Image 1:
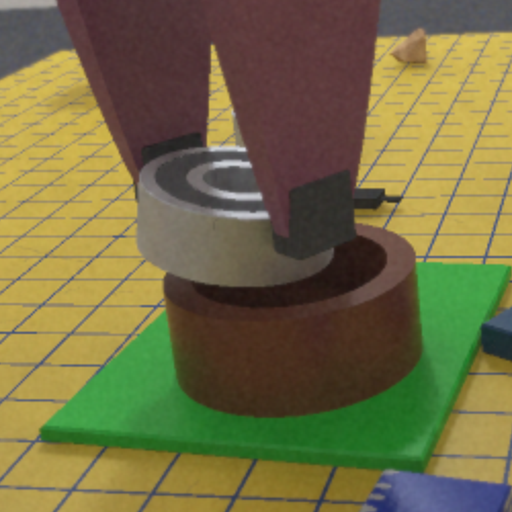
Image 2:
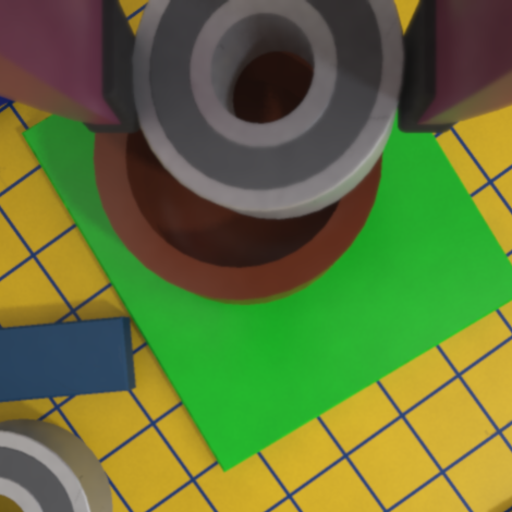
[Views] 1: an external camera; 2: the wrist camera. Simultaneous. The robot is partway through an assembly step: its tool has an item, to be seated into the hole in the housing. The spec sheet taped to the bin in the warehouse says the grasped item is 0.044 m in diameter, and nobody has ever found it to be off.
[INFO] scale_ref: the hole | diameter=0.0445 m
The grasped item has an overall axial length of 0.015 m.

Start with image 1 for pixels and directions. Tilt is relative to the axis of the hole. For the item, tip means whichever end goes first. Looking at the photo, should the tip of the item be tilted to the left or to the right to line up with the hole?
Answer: To the right.
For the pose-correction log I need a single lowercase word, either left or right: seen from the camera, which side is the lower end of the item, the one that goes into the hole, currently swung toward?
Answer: left
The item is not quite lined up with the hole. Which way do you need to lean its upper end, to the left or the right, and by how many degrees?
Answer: To the left, 11°
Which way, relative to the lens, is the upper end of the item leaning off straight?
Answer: Toward the lens
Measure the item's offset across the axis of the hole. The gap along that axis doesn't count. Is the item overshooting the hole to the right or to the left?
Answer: left
